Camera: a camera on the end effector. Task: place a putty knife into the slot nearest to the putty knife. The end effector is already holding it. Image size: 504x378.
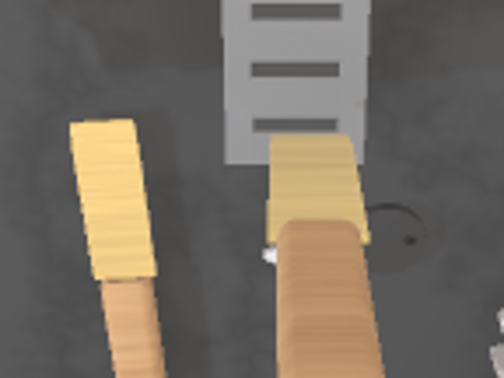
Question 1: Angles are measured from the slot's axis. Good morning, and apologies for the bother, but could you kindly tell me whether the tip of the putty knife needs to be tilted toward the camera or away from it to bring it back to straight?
Toward
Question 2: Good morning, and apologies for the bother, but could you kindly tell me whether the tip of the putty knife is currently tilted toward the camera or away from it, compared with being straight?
Away
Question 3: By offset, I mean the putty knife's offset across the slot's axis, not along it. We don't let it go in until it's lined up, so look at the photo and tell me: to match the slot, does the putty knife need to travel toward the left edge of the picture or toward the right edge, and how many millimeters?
Toward the left edge, 3 mm
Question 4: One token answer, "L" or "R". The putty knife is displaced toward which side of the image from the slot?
R
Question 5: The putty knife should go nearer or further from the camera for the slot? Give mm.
Further, 2 mm.
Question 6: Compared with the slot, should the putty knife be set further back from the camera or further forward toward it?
Further back
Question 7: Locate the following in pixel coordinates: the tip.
x=310, y=137
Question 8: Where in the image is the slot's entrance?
x=295, y=125
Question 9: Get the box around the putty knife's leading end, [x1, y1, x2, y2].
[271, 135, 348, 139]
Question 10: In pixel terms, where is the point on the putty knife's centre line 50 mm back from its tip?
x=318, y=233
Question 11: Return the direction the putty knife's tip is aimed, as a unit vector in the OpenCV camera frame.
[0.00, -0.31, 0.95]
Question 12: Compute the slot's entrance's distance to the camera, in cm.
25.8 cm
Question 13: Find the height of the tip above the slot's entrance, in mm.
10 mm
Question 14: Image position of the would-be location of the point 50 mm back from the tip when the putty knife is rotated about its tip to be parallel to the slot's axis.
x=317, y=267
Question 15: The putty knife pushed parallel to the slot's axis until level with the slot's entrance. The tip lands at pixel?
x=308, y=116
